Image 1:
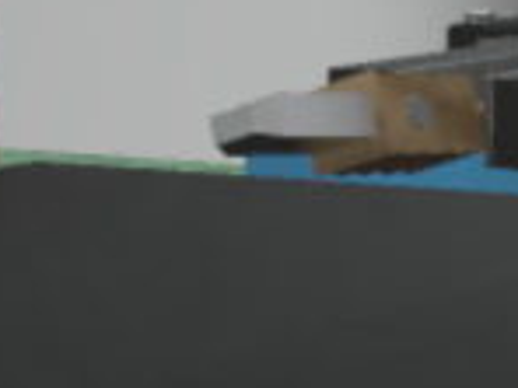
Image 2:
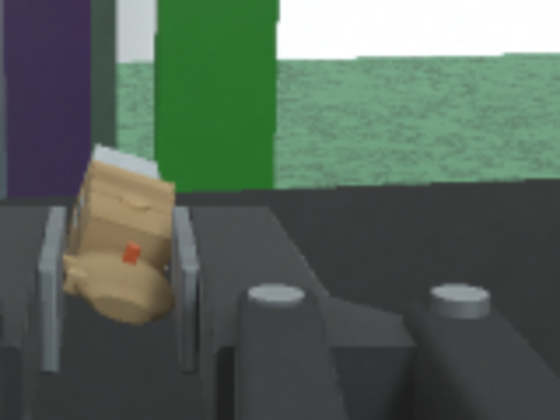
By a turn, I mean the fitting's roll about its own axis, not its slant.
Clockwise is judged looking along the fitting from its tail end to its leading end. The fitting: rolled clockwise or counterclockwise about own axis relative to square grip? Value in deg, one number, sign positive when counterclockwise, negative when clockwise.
-18
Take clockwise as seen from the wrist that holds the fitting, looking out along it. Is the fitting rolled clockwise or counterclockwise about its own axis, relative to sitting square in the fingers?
Clockwise
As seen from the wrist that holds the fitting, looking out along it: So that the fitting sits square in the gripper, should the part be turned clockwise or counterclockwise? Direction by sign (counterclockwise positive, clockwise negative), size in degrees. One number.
18
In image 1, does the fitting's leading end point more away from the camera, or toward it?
Toward
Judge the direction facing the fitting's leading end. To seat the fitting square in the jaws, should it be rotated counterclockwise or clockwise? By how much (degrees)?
Clockwise, 18°
